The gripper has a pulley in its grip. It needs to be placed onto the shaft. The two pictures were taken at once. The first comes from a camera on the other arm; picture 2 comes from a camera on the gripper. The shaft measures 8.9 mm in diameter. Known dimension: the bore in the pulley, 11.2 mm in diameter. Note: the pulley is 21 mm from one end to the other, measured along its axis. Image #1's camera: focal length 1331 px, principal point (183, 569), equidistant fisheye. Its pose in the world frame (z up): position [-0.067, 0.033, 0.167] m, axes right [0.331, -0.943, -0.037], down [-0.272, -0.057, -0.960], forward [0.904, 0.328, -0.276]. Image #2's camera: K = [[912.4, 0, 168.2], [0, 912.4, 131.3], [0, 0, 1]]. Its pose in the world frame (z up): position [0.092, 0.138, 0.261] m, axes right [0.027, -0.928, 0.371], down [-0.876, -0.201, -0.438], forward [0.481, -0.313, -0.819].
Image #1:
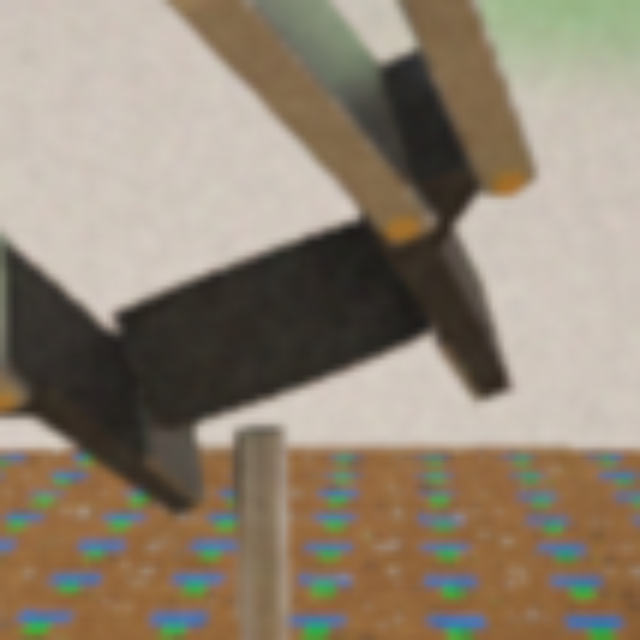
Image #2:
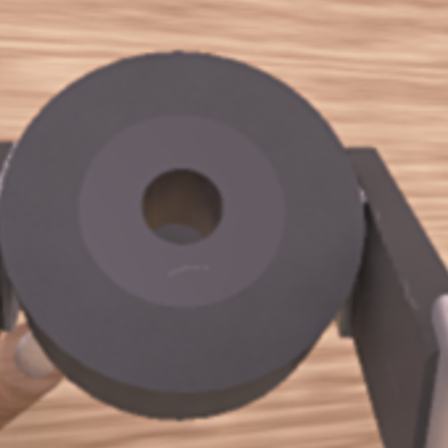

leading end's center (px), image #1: (298, 377)
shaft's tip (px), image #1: (259, 429)
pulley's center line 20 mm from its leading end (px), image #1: (254, 264)
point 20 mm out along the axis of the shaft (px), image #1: (255, 309)
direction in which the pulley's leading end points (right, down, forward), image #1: [0.36, 0.92, 0.17]
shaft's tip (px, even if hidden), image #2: (118, 277)
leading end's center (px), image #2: (175, 257)
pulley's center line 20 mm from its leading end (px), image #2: (182, 208)
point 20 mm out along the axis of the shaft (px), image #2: (163, 234)
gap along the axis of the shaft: 8.5 mm
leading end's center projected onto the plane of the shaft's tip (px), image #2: (156, 274)
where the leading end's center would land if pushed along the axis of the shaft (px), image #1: (299, 429)

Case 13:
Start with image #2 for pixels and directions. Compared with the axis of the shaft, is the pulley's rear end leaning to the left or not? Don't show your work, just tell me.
yes

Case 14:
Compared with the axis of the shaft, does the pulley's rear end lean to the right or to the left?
left

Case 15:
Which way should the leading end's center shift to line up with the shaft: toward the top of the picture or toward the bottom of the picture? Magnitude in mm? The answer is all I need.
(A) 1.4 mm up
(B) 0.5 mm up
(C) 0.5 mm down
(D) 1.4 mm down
D

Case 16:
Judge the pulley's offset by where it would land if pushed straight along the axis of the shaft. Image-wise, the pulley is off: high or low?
High
